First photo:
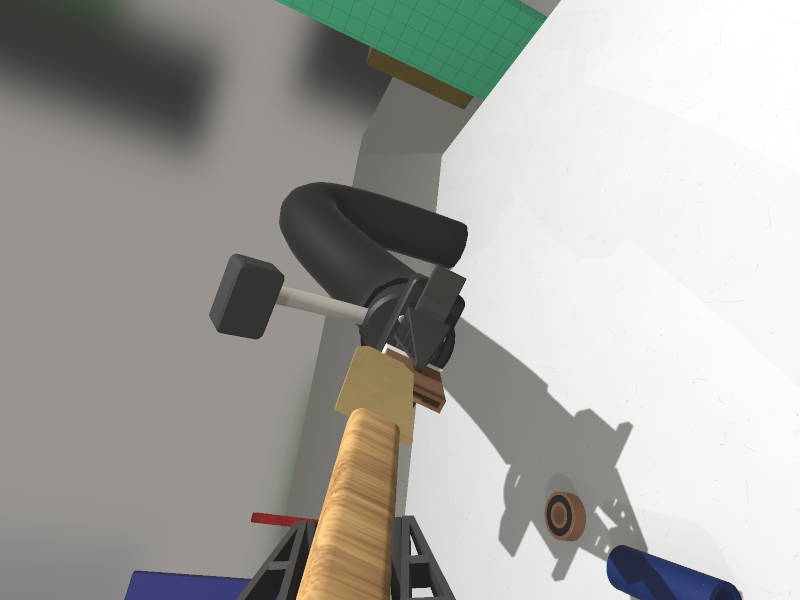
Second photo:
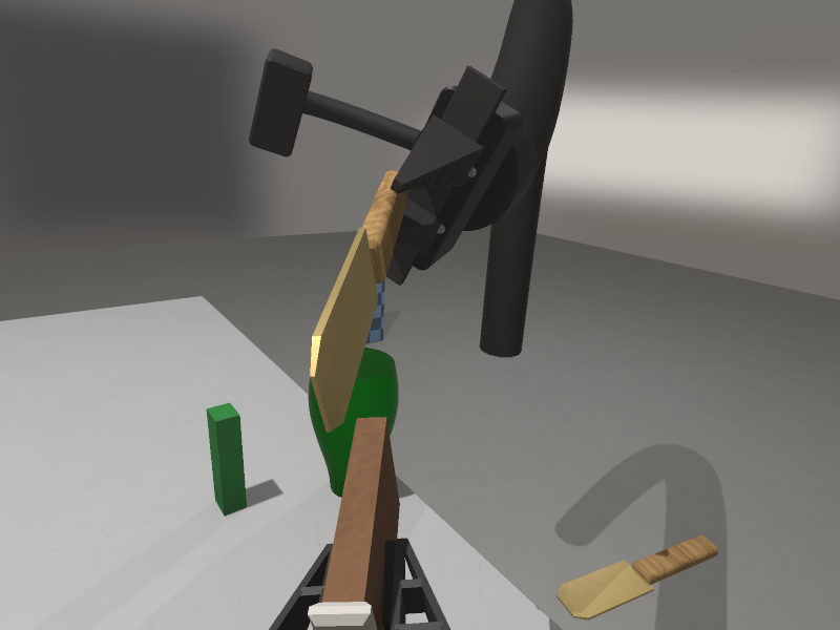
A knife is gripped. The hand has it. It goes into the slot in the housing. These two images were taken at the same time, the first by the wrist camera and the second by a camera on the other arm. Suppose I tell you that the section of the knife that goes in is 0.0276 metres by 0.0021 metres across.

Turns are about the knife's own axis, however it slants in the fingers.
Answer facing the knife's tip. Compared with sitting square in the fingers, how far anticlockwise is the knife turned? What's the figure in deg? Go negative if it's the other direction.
31
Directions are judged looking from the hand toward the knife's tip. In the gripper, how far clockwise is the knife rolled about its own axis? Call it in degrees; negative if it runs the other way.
31
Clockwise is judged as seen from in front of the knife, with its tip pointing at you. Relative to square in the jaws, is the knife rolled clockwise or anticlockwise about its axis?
Anticlockwise
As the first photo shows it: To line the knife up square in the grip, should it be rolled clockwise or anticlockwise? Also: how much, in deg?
Anticlockwise, 31°
